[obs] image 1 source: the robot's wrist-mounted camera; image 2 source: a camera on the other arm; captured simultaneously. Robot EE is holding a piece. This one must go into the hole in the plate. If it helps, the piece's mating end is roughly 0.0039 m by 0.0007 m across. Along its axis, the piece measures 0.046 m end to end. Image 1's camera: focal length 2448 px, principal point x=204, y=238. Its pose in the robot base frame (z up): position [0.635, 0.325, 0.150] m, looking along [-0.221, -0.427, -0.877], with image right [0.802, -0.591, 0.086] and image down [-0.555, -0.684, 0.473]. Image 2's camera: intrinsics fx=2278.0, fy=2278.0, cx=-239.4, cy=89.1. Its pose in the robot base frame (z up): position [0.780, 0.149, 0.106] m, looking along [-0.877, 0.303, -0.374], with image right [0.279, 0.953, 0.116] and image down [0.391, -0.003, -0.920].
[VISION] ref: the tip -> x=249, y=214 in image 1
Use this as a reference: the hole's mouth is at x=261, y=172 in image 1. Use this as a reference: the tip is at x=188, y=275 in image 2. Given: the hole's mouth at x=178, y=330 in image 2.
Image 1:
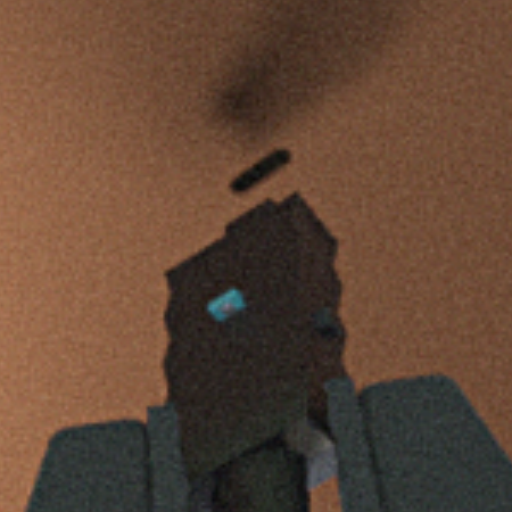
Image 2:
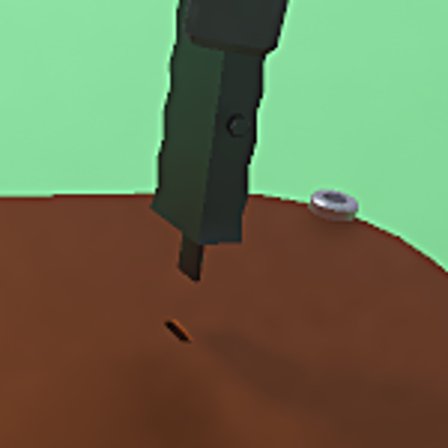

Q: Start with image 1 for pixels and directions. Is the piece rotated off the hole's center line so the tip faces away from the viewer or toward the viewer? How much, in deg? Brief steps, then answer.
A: Tip at x=249, y=214
30 mm back along its center line: x=259, y=505
If it were straight, that would be at x=306, y=471
The difference has a component of 24.3 px away from the viewer
At about 15.21 px/mm, that's 24.3 / 15.21 = 1.6 mm
Its tail end leans asin(1.6 / 30) = 3° that way, so its tip points toward the viewer
So: 3° toward
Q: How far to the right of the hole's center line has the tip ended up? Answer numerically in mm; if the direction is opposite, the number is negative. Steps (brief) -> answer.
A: Tip at x=249, y=214, hole at x=261, y=172
Gap along the axis ≈ 5.5 mm
Pushed straight in, it lands at x=241, y=176
Its miss has a component of 20.1 px to the left
Scale that way ≈ 14.97 px/mm
Offset = 20.1 / 14.97 = 1.3 mm
So: -1.3
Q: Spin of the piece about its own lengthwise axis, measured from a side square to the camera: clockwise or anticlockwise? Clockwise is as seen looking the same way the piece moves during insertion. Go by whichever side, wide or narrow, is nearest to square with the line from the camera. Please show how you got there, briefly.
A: Across its tip, its midline runs from x=225, y=229 to x=273, y=199
Square to the camera, that would run from x=220, y=215 to x=279, y=213
So it's rolled about 34° anticlockwise
So: Anticlockwise
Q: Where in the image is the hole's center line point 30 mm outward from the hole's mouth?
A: x=317, y=412
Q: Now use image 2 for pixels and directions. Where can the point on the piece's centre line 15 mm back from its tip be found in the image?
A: x=208, y=129
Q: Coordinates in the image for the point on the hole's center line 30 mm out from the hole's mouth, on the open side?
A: x=237, y=47
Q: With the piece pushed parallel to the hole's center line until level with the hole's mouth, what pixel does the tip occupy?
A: x=178, y=324
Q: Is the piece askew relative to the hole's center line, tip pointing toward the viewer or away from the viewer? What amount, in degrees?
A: 5° toward
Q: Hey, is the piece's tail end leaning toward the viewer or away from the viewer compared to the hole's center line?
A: Away
